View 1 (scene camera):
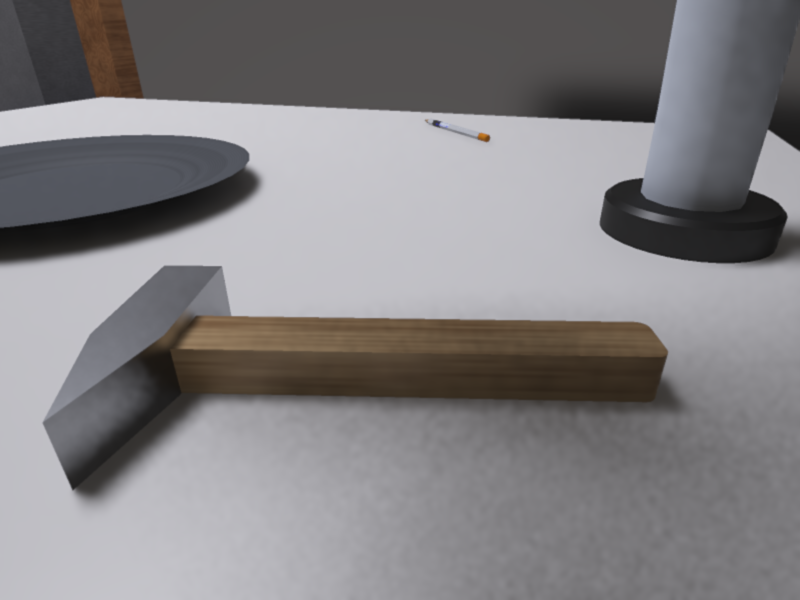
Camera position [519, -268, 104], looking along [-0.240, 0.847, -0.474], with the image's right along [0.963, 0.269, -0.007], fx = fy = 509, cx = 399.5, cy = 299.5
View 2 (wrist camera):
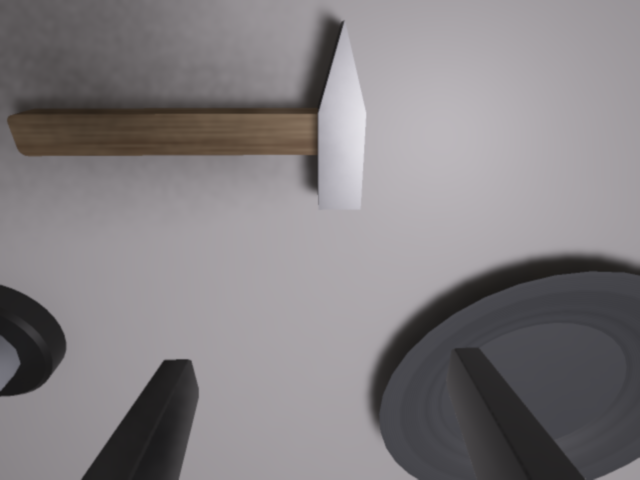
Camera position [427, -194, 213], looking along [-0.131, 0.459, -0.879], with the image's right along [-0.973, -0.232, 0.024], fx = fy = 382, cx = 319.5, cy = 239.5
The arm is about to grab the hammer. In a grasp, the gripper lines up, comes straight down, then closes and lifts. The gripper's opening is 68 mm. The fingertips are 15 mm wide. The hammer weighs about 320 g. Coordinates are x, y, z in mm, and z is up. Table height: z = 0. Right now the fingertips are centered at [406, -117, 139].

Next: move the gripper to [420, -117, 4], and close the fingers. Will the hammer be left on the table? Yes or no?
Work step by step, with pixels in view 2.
Open fingertips: [232, 185] and [351, 181]
Their height above the table: 4 mm
Way in: a finger hits the hammer at [354, 183].
Answer: Yes
